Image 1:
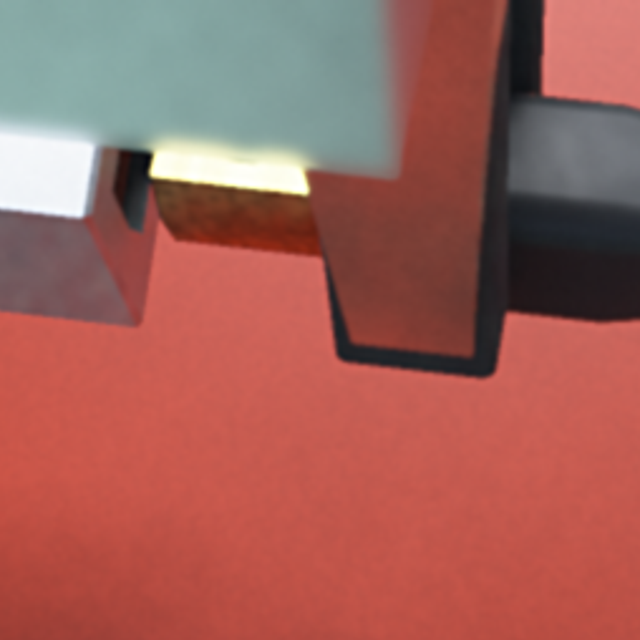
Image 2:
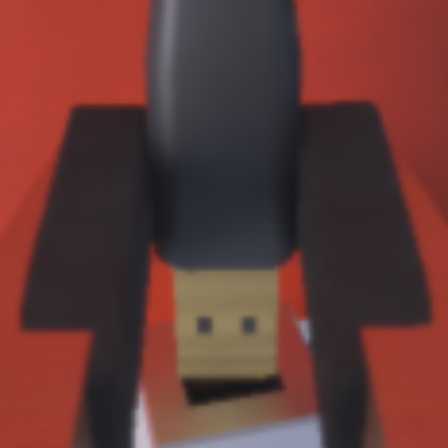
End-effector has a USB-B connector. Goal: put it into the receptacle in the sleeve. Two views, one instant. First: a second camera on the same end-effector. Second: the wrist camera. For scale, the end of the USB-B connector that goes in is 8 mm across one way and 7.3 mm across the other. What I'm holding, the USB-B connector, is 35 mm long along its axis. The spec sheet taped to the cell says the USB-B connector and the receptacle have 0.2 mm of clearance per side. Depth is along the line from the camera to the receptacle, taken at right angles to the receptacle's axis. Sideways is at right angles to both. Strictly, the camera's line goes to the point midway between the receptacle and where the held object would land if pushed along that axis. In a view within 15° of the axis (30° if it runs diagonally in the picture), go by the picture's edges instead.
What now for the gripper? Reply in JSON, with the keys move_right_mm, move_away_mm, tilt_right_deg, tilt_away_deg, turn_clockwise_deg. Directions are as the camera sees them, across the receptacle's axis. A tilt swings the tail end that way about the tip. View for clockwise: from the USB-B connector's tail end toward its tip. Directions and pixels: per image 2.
{"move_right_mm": 0.0, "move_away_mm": -0.1, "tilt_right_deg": 0, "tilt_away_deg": 0, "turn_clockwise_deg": -13}

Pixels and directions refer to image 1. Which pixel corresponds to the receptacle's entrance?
[136, 161]

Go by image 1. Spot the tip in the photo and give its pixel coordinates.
[170, 165]

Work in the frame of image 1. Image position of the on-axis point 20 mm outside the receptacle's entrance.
[444, 196]

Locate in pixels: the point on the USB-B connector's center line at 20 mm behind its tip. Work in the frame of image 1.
[478, 200]

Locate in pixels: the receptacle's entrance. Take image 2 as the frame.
[227, 367]

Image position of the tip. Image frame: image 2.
[226, 347]

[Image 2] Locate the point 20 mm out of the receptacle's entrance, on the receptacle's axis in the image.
[225, 172]

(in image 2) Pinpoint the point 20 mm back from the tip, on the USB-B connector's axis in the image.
[224, 147]

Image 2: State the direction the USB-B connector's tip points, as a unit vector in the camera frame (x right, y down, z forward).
[0.01, 0.86, 0.50]

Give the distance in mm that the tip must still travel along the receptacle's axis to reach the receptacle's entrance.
2 mm

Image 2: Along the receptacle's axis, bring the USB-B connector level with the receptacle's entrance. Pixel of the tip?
[226, 366]

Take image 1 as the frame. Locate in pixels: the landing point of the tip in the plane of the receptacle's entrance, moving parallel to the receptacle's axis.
[136, 161]
